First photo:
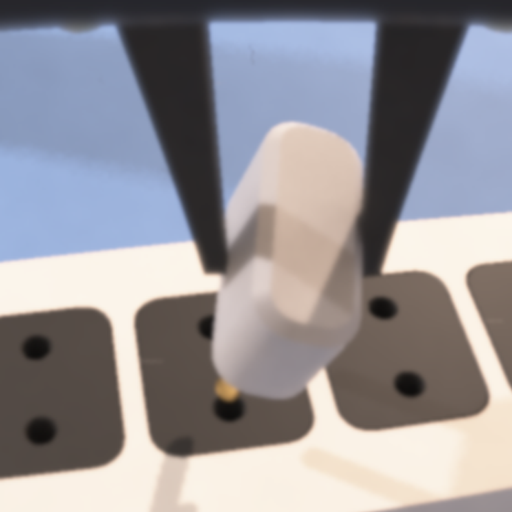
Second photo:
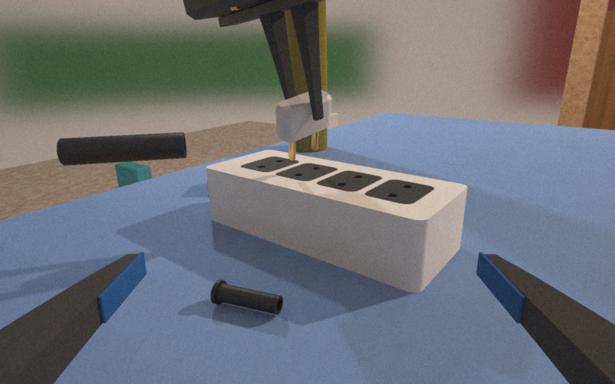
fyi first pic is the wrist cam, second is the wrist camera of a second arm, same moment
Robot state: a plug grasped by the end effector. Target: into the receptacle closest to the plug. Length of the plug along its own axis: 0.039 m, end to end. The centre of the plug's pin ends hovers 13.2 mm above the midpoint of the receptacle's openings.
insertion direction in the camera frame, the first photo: [-0.07, 0.64, 0.77]
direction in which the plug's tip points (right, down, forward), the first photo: [-0.35, 0.43, 0.83]
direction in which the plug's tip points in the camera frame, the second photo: [-0.02, 0.77, 0.64]
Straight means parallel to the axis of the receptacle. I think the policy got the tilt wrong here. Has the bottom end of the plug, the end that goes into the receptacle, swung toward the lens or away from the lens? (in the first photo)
away
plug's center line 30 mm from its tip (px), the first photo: [293, 252]
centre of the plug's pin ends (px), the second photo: [303, 153]
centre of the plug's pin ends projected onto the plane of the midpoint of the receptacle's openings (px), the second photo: [304, 173]
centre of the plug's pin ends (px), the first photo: [231, 338]
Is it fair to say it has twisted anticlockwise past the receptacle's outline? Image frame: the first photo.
No
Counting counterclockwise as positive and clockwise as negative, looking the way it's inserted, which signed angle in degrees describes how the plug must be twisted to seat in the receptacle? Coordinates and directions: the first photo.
12°
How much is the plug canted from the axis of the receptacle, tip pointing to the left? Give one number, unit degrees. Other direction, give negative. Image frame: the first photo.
16
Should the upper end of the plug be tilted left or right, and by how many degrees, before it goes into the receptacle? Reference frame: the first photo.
Left, 16 degrees
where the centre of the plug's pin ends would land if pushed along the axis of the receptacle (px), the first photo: [229, 384]
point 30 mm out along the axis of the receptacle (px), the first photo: [223, 253]
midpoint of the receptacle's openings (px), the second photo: [307, 171]
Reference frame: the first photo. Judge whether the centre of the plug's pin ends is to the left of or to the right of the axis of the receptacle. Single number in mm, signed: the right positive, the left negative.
2
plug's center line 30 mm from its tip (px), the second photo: [303, 112]
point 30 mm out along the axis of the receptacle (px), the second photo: [306, 126]
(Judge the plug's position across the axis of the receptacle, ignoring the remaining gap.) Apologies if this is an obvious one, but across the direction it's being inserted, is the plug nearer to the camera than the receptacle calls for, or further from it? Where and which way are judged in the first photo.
nearer
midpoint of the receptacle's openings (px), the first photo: [220, 366]
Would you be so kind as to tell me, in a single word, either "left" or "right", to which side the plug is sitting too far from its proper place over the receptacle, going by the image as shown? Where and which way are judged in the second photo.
left
